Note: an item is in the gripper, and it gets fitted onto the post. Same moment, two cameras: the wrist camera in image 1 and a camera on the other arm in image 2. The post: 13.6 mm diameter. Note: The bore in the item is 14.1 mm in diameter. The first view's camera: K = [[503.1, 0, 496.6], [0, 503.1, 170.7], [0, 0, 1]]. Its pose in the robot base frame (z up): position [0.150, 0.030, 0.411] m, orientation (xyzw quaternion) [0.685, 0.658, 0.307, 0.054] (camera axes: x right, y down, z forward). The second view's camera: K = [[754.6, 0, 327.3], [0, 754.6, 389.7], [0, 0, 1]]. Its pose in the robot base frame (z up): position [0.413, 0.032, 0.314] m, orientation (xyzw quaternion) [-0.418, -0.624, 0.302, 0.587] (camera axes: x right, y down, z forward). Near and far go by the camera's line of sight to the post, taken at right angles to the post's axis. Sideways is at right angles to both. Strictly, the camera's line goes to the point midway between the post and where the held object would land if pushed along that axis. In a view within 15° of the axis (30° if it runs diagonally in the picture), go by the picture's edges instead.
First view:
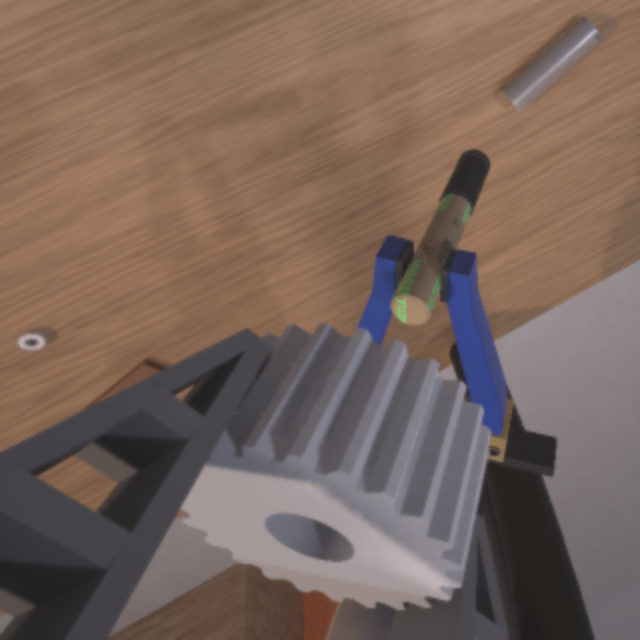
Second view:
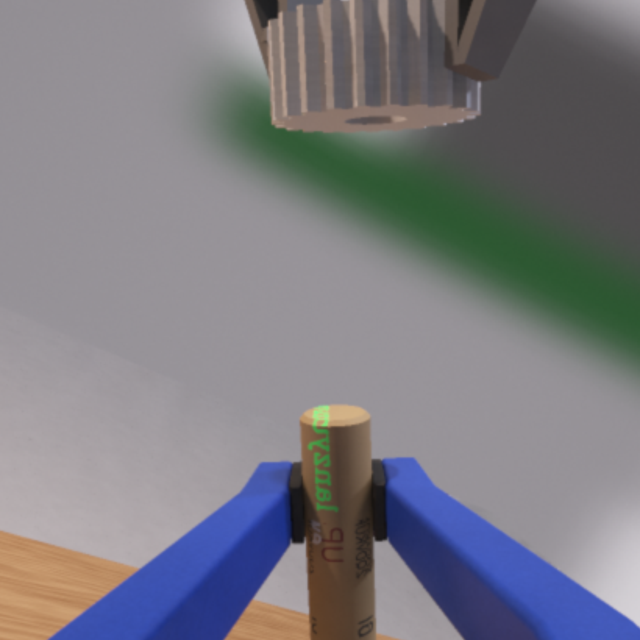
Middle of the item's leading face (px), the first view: (364, 413)
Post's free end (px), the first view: (409, 312)
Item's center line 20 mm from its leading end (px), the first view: (310, 537)
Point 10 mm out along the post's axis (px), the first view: (398, 336)
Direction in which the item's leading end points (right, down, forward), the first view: [0.18, -0.52, 0.83]
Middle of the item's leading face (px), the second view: (375, 120)
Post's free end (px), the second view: (334, 412)
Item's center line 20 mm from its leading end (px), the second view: (372, 25)
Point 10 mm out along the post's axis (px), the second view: (333, 361)
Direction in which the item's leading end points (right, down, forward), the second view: [0.04, 0.98, 0.22]
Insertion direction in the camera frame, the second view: [0.04, 0.98, 0.22]
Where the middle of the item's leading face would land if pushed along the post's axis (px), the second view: (380, 370)
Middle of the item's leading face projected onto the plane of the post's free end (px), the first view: (448, 222)
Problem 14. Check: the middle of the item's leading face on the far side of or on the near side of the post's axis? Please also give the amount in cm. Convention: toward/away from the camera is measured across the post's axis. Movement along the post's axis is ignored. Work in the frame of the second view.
Far side, 4.03 cm
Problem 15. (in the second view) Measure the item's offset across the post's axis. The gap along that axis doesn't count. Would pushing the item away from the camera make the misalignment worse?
Yes
